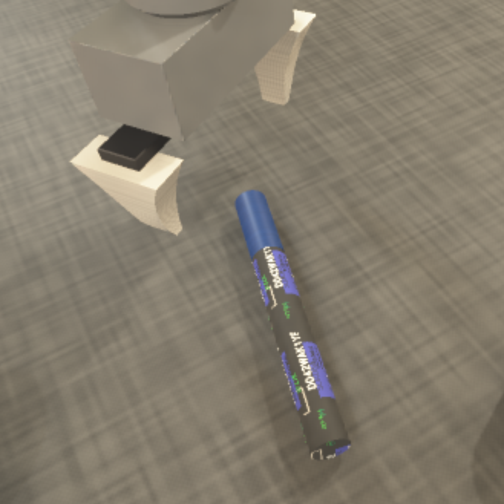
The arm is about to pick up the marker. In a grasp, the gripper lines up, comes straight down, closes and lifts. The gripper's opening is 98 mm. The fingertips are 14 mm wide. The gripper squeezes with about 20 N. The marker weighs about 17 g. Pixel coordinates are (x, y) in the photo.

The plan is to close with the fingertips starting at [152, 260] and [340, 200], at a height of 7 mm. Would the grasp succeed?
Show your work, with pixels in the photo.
Way in: clear.
The fingers overlap it by 9 mm from their tips.
Width at the pads: 16 mm
Once gripped, the pads press on it head-on.
Weight: about 17 g
Center of mass: [284, 306], 53 mm horizontally from the middle of where it's gripped
The pads can hold that.
Answer: Yes.
